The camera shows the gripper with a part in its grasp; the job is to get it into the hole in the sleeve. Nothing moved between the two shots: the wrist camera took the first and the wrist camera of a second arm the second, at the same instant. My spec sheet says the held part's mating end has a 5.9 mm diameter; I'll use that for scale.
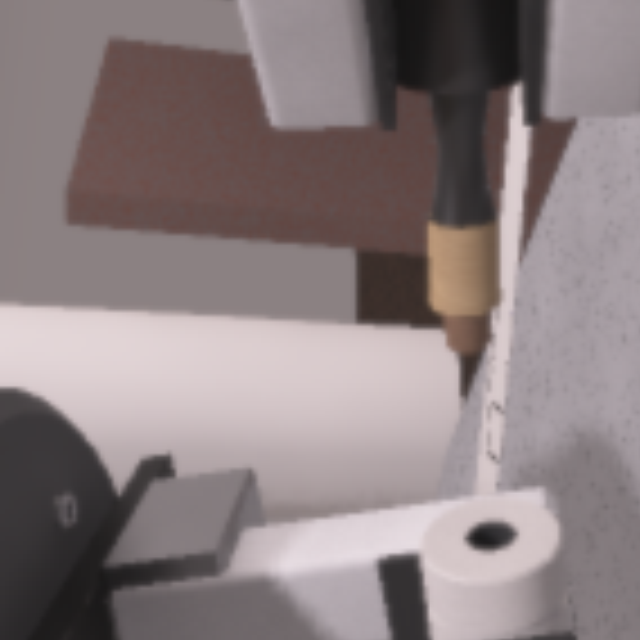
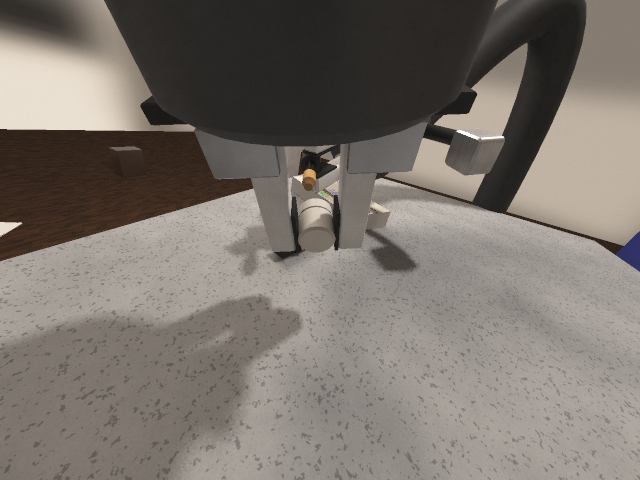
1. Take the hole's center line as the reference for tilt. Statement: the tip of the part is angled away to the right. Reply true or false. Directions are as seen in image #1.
false
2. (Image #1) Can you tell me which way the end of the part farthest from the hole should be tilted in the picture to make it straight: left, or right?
Left
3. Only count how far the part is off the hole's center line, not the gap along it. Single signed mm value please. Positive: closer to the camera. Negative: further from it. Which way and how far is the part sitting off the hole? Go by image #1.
-3.5
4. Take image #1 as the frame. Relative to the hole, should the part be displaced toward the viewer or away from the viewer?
Toward the viewer
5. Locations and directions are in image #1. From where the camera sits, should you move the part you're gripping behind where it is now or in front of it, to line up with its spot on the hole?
In front
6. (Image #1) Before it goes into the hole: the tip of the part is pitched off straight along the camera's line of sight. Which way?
Away from the lens
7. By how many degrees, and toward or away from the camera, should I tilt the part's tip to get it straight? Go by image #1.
4 degrees, toward the camera.
